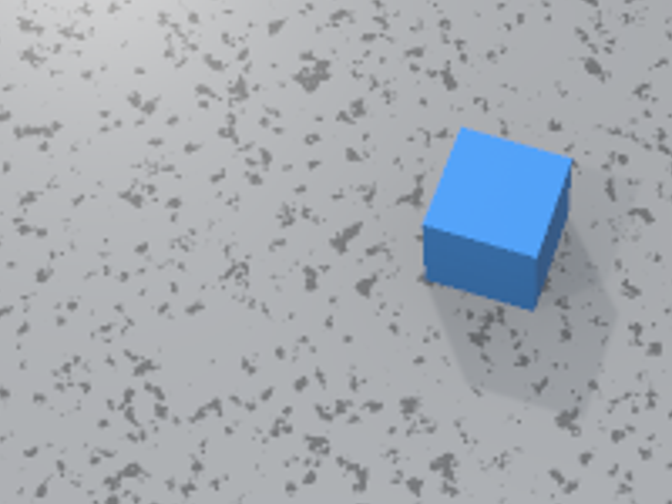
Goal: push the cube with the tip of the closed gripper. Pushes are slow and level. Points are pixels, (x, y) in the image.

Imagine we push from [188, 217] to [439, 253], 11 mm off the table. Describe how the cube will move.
It slides, and turns counterclockwise by about 30° (seen from above).
